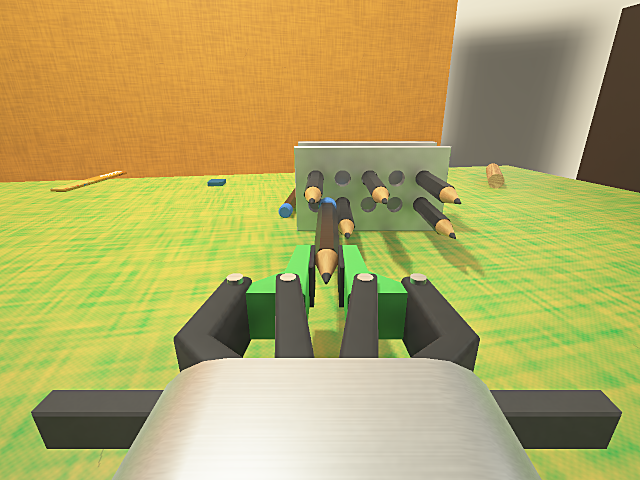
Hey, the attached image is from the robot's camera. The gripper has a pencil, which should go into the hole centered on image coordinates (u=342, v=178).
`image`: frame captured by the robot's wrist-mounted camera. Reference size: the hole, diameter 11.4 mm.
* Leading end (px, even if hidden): (327, 205)
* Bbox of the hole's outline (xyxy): [334, 170, 350, 186]
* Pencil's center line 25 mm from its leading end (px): (327, 217)
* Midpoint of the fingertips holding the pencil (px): (326, 263)
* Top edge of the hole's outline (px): (342, 170)
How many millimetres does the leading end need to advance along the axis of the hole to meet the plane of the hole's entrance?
Unclear when looking along the axis: roughly 15 to 39 mm. A side view would help.
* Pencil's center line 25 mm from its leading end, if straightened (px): (327, 217)
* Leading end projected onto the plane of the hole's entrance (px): (327, 192)
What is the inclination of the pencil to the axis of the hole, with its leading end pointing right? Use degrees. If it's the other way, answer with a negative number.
0
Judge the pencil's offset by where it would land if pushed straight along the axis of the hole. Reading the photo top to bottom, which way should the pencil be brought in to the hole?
Toward the top
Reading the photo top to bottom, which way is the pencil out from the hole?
Toward the bottom
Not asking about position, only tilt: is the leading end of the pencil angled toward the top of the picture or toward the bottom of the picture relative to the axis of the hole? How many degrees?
0 deg
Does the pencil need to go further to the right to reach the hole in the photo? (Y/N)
Y
